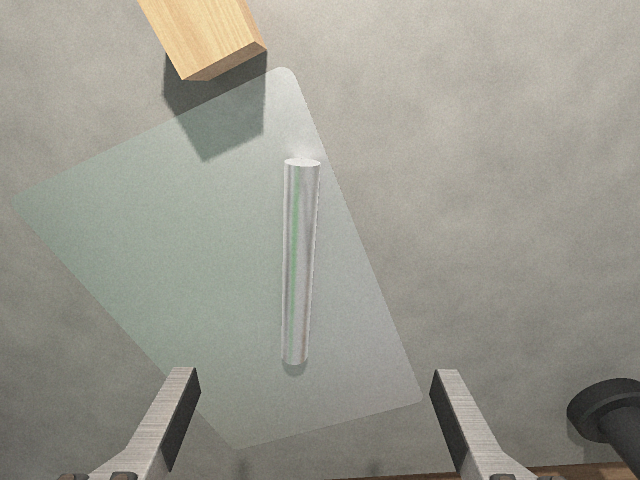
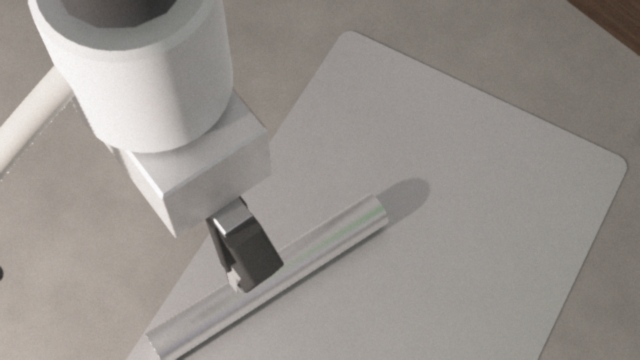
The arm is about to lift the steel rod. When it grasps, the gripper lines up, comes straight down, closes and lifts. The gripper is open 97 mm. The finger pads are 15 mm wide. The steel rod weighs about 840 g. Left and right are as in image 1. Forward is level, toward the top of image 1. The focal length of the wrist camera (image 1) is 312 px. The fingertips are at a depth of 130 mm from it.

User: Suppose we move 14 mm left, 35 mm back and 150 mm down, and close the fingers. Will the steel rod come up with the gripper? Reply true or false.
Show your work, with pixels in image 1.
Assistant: Open fingertips: (247, 265) and (356, 266)
Their height above the table: 5 mm
Way in: clear.
The fingers overlap it by 21 mm from their tips.
Width at the pads: 26 mm
Once gripped, the pads press on it head-on.
Weight: about 840 g
Center of mass: (297, 273), 3 mm horizontally from the middle of where it's gripped
The pads can hold that.
Answer: true

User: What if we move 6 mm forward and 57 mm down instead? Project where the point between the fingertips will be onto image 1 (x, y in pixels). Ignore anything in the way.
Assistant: (316, 288)

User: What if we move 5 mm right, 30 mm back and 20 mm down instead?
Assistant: (325, 389)

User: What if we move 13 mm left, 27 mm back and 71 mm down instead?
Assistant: (297, 317)

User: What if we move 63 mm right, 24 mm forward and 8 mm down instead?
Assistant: (470, 322)

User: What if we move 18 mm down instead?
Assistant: (315, 348)

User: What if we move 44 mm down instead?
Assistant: (316, 312)
